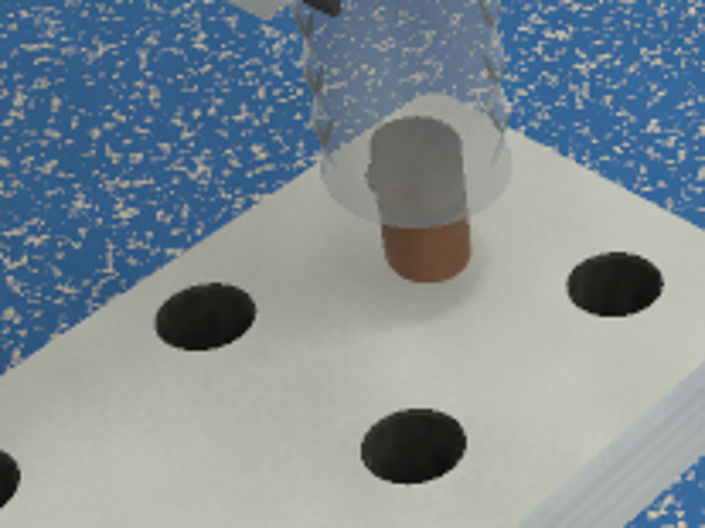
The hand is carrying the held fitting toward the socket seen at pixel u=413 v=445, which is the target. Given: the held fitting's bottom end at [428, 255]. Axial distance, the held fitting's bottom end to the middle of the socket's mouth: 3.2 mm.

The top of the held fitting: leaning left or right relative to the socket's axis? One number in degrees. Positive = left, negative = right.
-3
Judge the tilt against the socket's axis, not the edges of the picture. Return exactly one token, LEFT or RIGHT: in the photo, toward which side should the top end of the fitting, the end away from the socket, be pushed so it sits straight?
LEFT
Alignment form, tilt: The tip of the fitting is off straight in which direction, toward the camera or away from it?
The tip is off straight by 3° away from the camera.
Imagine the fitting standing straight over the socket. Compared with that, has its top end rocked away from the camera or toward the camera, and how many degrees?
Toward the camera, 3 degrees.
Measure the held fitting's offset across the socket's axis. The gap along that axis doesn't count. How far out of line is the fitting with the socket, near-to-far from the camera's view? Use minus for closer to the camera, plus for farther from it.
+33.6 mm
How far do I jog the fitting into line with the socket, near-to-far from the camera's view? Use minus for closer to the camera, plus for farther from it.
-33.6 mm
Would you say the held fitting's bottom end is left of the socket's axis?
No
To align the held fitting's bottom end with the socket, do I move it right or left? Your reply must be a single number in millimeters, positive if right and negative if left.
-7.4
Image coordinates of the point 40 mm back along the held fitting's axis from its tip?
[398, 15]
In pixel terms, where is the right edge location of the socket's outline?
[461, 437]
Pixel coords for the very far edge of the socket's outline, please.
[407, 413]
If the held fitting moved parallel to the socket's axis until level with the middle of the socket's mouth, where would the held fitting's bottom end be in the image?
[432, 272]
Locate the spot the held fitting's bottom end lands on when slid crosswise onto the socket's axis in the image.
[409, 429]
